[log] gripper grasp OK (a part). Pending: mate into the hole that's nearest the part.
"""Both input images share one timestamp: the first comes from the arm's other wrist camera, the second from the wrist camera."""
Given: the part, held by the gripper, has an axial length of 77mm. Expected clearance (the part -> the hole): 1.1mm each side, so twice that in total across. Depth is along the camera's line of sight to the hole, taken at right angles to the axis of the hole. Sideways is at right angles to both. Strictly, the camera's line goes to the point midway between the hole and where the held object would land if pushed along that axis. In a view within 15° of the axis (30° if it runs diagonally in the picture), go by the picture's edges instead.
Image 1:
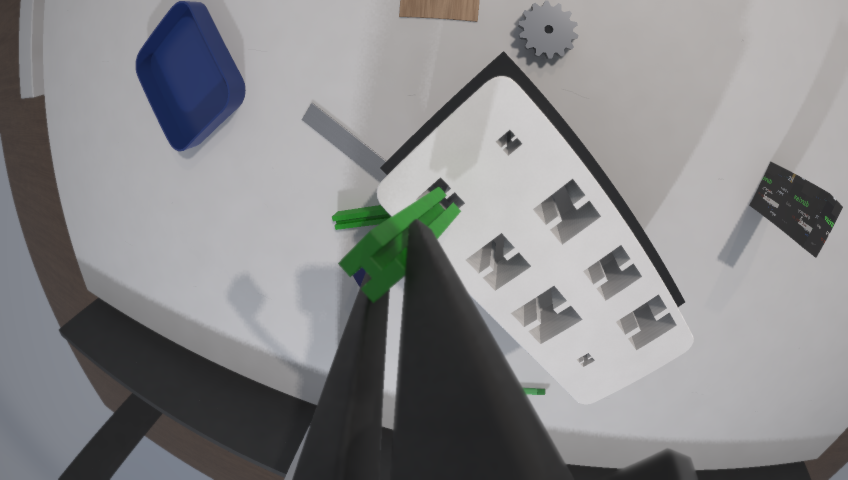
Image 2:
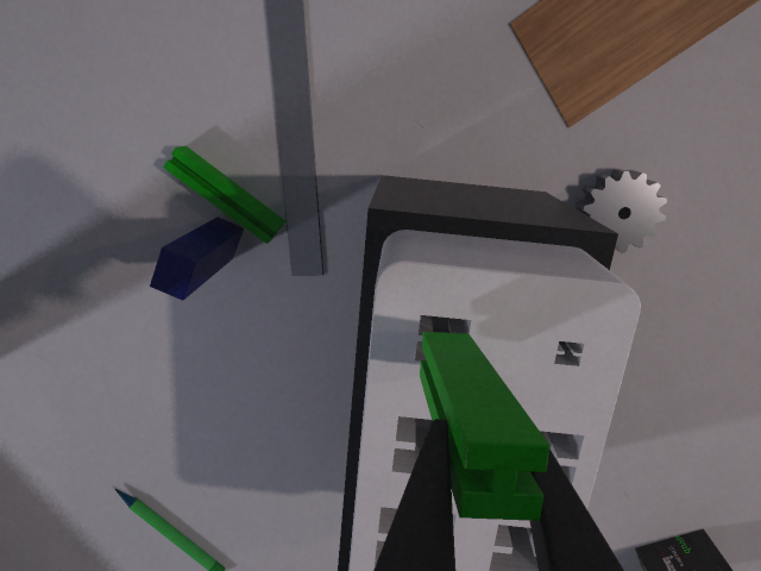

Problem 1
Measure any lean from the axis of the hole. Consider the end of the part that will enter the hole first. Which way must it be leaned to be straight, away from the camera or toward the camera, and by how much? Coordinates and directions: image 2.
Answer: Toward the camera, 8°
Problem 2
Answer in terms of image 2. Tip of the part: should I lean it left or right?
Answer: Right.
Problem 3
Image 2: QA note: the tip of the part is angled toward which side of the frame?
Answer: Left
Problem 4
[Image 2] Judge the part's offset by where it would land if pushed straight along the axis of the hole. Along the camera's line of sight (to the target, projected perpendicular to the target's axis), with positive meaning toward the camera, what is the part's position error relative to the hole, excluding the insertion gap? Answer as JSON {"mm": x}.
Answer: {"mm": -1.1}
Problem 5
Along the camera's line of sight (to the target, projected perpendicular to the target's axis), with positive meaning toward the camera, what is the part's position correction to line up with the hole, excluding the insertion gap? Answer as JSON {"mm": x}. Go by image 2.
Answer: {"mm": 1.1}
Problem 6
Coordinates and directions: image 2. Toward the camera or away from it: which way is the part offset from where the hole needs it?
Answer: Away
